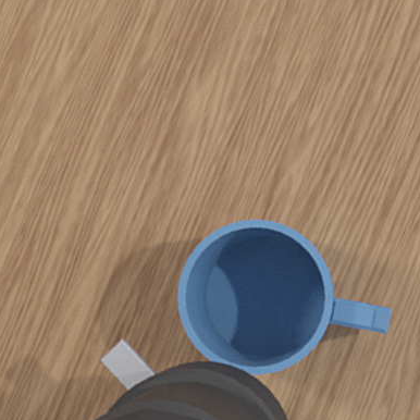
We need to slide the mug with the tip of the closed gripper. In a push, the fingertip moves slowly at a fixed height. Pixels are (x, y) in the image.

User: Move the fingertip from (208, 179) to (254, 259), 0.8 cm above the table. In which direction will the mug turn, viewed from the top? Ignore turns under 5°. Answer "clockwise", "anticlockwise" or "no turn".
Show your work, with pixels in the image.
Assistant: In the image, it goes mostly down.
The center of mass is at (274, 298).
The push's line passes through the center of mass.
Pushing down, through the center of mass, slides it with almost no turn.
Answer: no turn
